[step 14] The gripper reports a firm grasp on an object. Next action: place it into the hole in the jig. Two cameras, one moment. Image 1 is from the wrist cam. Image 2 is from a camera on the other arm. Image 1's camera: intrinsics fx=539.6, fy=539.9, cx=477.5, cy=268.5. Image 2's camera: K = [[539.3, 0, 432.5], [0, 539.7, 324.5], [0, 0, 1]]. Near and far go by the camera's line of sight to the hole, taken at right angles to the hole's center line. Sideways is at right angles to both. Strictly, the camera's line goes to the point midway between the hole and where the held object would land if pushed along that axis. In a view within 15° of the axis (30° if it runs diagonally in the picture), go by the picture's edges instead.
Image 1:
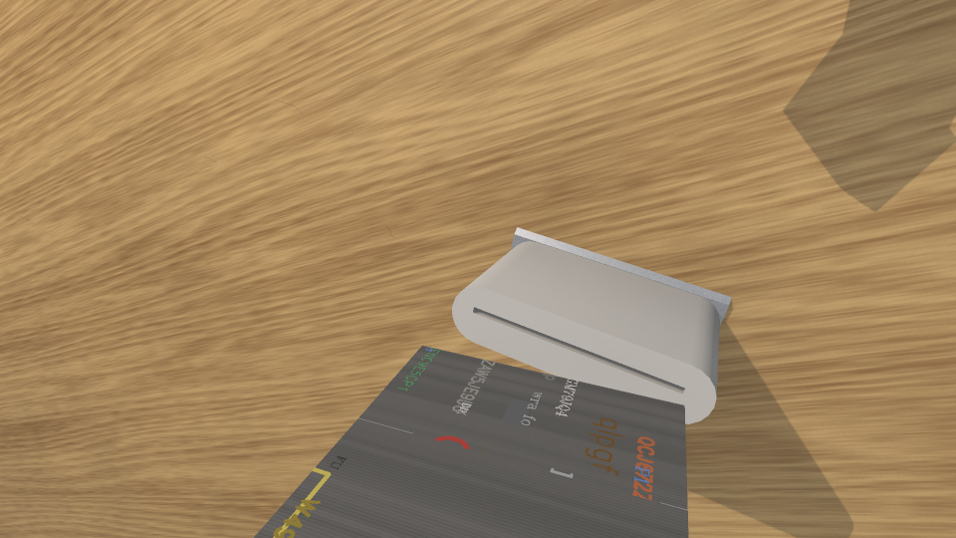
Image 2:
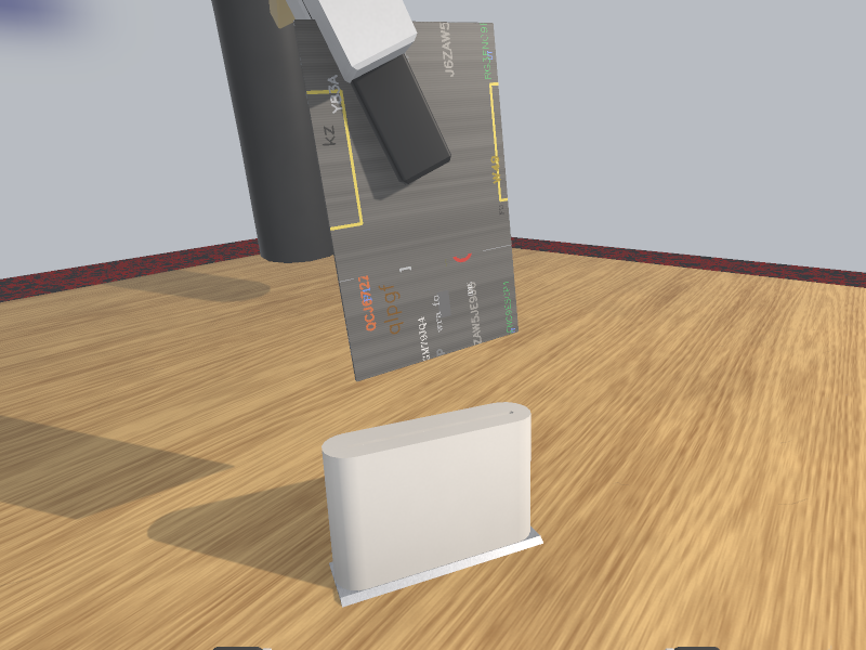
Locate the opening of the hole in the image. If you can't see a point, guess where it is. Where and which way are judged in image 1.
x=572, y=347
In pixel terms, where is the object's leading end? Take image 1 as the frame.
x=544, y=374
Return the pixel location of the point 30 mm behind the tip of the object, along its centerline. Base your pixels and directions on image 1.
x=503, y=475
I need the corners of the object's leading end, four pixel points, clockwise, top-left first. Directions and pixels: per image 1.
x=428, y=346, x=677, y=403, x=676, y=406, x=428, y=349
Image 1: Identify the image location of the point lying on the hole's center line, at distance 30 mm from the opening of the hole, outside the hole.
x=534, y=414
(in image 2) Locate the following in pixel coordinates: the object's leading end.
x=443, y=354
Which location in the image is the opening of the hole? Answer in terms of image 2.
x=435, y=428
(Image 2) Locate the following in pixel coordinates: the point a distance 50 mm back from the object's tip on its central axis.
x=421, y=174
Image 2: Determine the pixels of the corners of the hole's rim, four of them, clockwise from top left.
x=349, y=445, x=509, y=411, x=512, y=413, x=350, y=447
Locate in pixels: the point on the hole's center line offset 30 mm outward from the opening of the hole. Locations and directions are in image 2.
x=431, y=334
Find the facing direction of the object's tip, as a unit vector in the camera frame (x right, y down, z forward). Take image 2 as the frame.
[0.12, 0.95, 0.27]
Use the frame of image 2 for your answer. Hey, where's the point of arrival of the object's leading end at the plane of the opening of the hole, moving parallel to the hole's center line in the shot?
x=446, y=436
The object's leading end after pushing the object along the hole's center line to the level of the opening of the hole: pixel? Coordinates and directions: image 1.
x=575, y=324
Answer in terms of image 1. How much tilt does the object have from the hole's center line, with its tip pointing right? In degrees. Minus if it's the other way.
-5
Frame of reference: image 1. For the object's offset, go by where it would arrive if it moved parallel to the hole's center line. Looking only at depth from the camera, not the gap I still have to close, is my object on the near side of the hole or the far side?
It's on the near side.
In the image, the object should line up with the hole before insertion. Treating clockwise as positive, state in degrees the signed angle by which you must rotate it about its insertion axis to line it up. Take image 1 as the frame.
+8°
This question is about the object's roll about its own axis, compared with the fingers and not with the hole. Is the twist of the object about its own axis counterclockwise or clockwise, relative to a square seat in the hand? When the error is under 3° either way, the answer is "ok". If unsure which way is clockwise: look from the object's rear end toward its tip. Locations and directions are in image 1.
Counterclockwise
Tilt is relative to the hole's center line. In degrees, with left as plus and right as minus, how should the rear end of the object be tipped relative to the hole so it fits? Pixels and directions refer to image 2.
-5°
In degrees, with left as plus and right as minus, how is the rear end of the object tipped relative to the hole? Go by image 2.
+5°
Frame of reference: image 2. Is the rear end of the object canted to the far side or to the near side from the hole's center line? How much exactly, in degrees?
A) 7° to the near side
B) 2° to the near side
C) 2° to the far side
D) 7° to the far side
B
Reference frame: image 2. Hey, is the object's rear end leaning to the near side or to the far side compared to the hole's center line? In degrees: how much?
Near side, 2°
